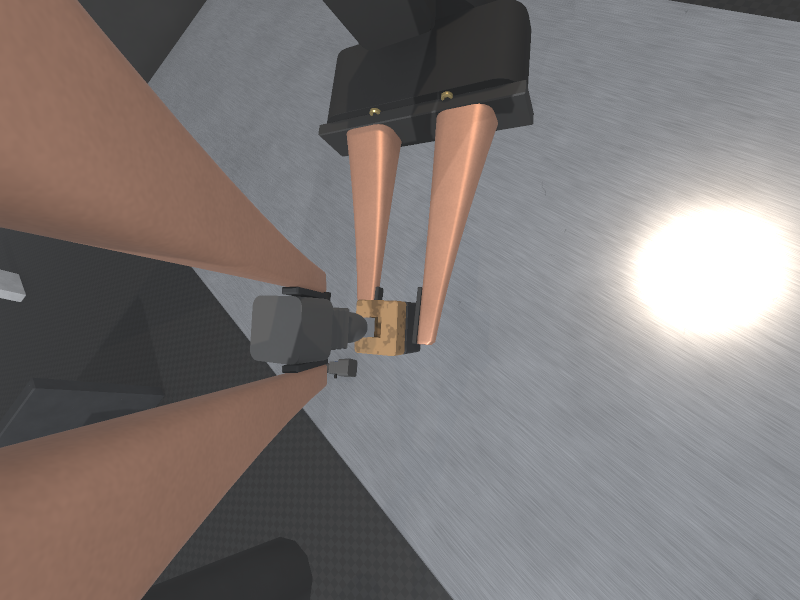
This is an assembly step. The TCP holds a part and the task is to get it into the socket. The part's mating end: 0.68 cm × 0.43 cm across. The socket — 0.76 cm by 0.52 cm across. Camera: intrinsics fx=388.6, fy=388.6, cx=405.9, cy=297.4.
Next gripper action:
It's lined up and straight, so push it straight in.
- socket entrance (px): [375, 327]
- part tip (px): [369, 327]
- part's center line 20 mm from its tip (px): [336, 327]
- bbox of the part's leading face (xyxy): [363, 317, 375, 336]
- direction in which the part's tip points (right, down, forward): [0.44, 0.06, 0.90]
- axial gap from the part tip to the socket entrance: 4.0 mm
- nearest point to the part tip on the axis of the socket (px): [369, 327]
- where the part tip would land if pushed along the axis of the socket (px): [375, 326]
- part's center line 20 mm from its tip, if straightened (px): [336, 327]
